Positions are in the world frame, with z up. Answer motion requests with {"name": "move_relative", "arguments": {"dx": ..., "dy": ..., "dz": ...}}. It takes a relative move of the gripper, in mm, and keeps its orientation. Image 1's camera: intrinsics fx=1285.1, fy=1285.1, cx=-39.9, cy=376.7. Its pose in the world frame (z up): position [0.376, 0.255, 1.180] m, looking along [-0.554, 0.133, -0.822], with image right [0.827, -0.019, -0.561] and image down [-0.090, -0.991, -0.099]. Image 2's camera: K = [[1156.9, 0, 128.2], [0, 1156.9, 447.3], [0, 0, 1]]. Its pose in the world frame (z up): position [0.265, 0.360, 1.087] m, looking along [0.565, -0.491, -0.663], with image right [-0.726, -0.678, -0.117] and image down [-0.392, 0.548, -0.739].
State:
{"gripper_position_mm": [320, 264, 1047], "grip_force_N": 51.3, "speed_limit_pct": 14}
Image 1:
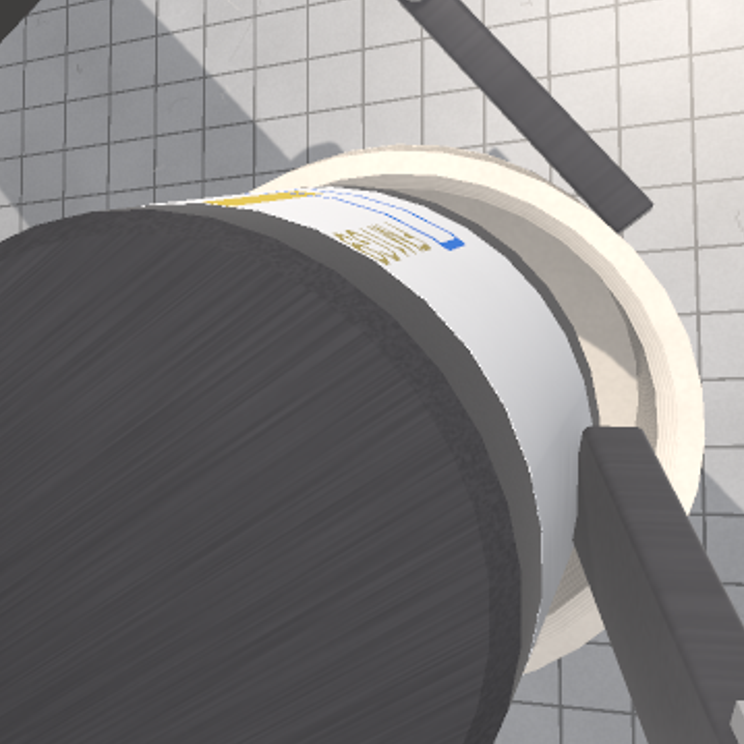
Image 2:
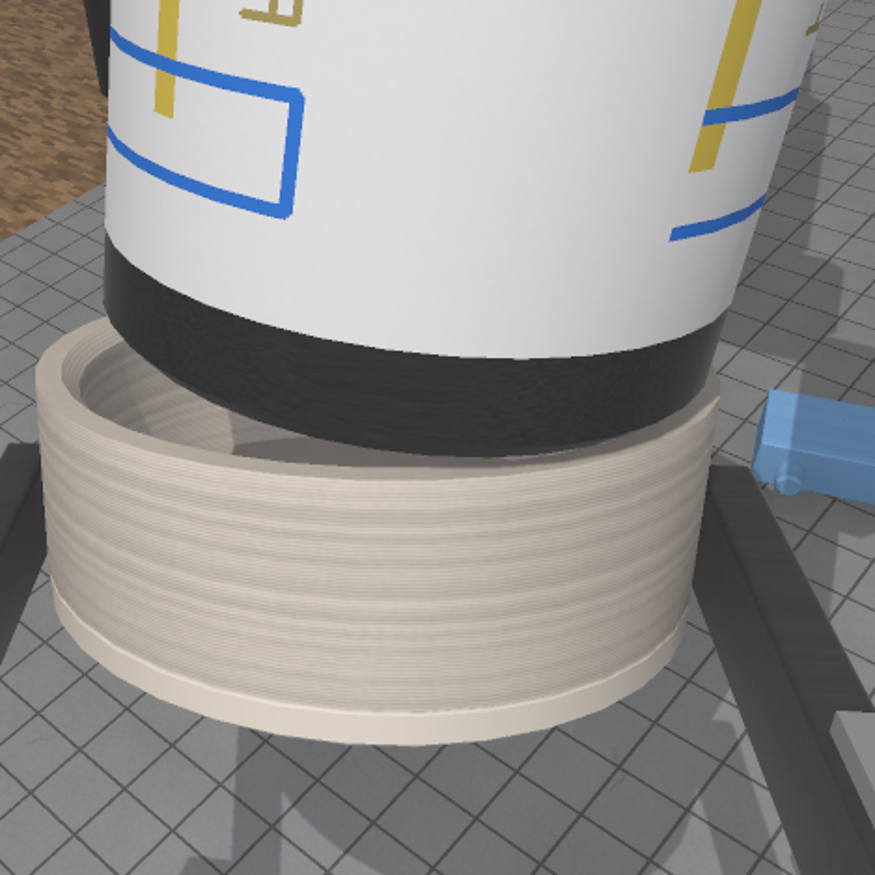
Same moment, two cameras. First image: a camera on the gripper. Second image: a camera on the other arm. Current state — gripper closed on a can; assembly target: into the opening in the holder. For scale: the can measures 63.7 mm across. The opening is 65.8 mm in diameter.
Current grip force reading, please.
51.3 N
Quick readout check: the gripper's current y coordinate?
264 mm
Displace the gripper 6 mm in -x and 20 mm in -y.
{"name": "move_relative", "arguments": {"dx": -6, "dy": -20, "dz": 0}}
